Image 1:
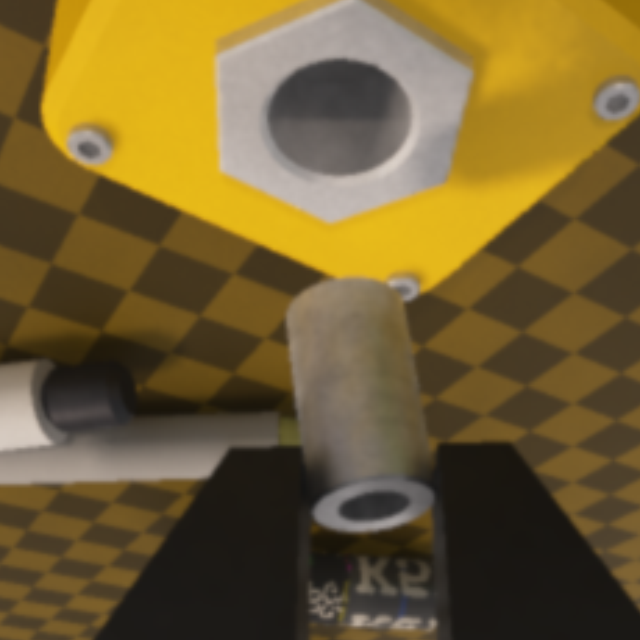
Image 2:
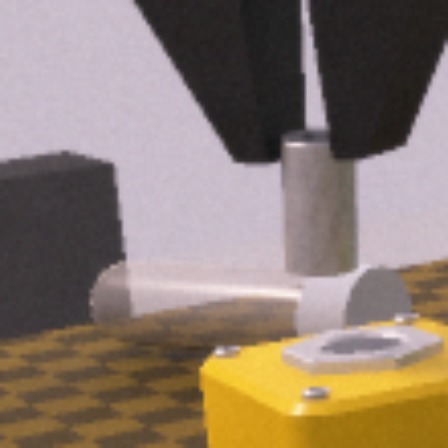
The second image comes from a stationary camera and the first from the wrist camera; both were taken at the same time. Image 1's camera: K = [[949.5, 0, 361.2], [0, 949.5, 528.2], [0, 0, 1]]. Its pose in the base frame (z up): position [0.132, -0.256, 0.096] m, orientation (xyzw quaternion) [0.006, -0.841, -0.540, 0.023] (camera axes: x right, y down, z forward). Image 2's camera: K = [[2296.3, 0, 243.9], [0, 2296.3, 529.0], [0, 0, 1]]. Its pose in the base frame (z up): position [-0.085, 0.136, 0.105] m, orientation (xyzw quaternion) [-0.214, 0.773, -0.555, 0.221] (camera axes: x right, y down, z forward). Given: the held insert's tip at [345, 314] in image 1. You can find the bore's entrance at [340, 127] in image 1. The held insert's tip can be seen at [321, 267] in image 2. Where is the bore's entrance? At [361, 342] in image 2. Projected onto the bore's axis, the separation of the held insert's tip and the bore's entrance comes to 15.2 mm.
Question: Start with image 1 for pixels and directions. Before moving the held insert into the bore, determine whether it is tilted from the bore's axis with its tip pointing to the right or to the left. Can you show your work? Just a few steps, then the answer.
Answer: Tip at [345, 314]
20 mm back along its center line: [371, 488]
If it were straight, that would be at [350, 486]
The difference has a component of 20.5 px to the right
At about 10.49 px/mm, that's 20.5 / 10.49 = 2.0 mm
Its rear end leans asin(2.0 / 20) = 6° that way, so its tip points to the left
Final answer: Left

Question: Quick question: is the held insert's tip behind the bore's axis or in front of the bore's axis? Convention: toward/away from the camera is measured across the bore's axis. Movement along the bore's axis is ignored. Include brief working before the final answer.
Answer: Image 1: tip at [345, 314], bore at [340, 127]
Image 2: tip at [321, 267], bore at [361, 342]
Let g be the gap along the axis, d the offset away from image 1's camera, and s the offset to the right in image 1
s ≈ -0.1 mm
In image 1 it looks 17.9 mm out along the axis: 0.68 g + 0.74 d = 17.9
In image 2 it looks 13.0 mm out along the axis: 0.98 g - 0.18 d - 0.11 s = 13.0
Solving: g = 15.1 mm, d = 10.3 mm
Final answer: Behind

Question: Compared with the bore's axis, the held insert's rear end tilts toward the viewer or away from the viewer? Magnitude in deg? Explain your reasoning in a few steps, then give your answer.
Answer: If it were straight, the held insert would be seen about 53° from end-on
It's seen about 55° from end-on
Its rear end leans 55 - 53 = 2° away from the viewer, so its tip points toward the viewer
Final answer: 2 degrees away
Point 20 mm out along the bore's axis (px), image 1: [345, 286]
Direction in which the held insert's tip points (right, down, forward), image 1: [-0.13, -0.92, 0.38]
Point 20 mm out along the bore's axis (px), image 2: [351, 227]
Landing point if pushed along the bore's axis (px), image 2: [330, 356]
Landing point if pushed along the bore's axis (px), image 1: [341, 201]

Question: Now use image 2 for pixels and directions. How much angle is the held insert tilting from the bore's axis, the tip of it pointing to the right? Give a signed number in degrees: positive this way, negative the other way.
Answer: -4

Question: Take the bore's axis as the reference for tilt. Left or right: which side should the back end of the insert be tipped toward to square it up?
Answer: Left

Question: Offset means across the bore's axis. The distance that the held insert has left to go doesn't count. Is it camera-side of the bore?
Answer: Yes.

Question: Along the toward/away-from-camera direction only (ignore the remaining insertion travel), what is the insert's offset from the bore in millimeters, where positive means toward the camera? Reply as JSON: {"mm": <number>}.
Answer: {"mm": 8.7}
